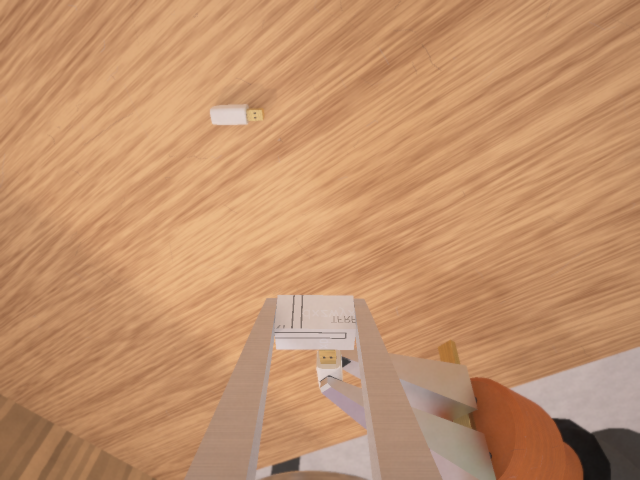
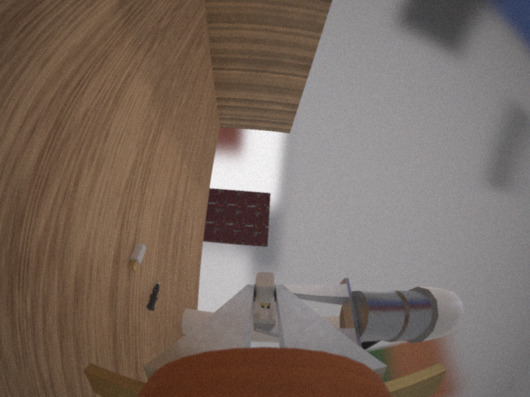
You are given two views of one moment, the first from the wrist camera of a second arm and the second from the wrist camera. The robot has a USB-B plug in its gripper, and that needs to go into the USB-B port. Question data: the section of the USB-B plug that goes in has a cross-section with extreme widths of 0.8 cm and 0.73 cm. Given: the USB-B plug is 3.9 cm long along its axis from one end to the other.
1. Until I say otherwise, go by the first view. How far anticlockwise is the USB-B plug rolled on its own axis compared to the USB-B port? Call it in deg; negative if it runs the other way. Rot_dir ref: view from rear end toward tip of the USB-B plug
3

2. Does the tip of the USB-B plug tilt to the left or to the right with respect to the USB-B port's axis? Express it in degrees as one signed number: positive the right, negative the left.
-5

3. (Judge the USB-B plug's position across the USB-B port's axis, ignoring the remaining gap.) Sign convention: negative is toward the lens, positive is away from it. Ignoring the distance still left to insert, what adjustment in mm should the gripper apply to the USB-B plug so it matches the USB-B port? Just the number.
-0.9

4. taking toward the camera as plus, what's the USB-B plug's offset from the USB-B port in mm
-0.9 mm
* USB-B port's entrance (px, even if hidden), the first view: (322, 333)
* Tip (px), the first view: (327, 344)
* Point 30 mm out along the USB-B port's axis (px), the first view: (321, 368)
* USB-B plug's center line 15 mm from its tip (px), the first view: (329, 361)
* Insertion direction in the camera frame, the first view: [0.01, -0.76, -0.65]
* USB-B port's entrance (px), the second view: (265, 304)
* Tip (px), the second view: (264, 301)
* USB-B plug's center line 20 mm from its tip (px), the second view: (264, 291)
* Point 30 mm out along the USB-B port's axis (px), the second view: (265, 286)
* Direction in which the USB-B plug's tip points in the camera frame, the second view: [-0.01, 0.76, 0.65]
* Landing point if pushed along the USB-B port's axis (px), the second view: (264, 307)
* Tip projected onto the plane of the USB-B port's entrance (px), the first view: (327, 332)
